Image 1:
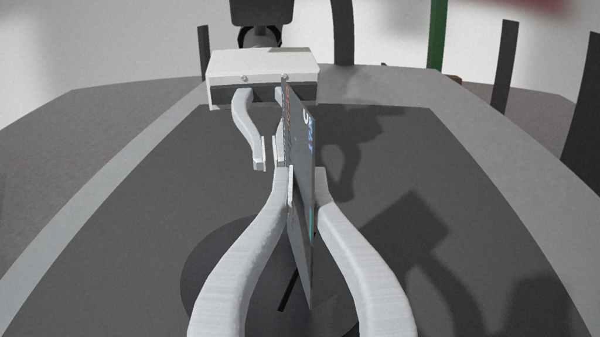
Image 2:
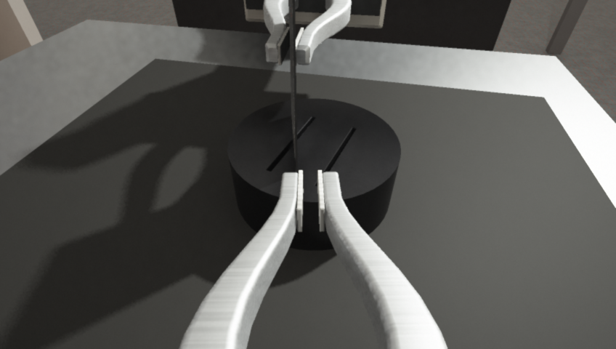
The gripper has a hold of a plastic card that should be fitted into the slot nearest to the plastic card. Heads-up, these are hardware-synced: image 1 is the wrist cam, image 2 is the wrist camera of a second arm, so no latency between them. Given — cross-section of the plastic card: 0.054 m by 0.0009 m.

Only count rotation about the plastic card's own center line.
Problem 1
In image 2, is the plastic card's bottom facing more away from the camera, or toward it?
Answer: away

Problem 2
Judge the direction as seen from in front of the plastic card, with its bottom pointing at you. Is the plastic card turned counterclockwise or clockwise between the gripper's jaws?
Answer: clockwise
